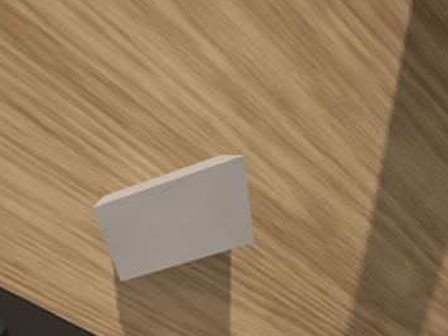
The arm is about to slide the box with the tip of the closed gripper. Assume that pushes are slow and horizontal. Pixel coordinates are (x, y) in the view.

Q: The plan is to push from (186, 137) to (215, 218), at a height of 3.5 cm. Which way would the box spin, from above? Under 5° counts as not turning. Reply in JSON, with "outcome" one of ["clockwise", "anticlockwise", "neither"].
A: {"outcome": "clockwise"}
